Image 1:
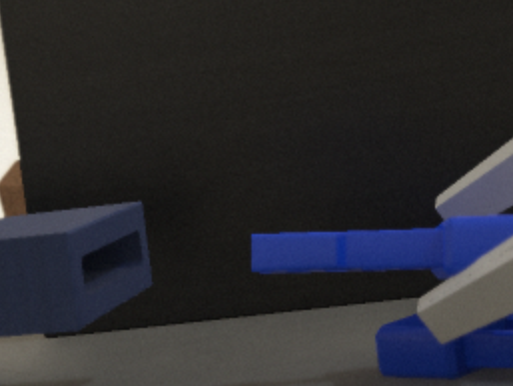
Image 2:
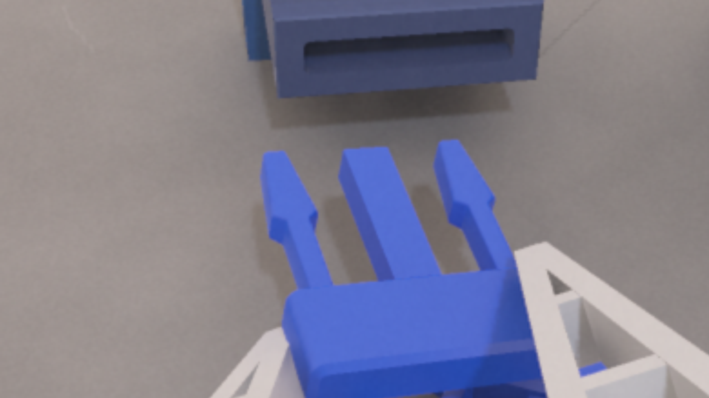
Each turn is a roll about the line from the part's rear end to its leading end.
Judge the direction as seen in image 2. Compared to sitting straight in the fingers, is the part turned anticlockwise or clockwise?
Clockwise

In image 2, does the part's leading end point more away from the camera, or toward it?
Away
